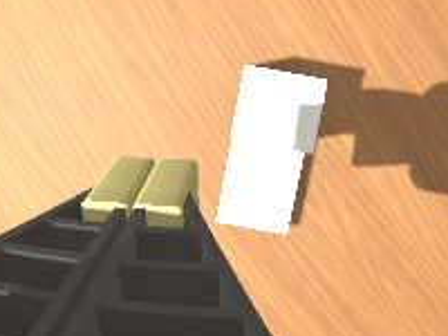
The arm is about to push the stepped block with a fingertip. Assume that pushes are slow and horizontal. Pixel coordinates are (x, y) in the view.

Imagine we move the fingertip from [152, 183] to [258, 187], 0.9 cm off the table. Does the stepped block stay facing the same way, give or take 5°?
No.
